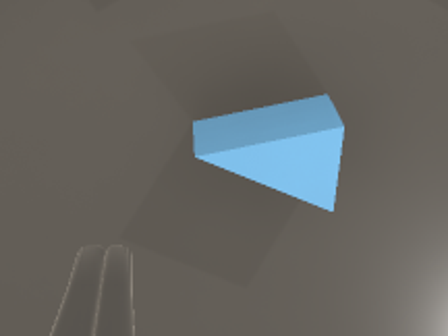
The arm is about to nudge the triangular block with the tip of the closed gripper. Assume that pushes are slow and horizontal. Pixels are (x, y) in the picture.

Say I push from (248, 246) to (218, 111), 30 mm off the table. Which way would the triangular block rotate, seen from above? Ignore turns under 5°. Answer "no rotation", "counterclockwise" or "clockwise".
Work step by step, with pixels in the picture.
In the picture, it goes mostly up.
The center of mass is at (284, 146). Projected to the push's height, it's at (289, 160).
The push's line passes left of the center of mass.
Pushing up, left of the center of mass, turns it clockwise.
Answer: clockwise
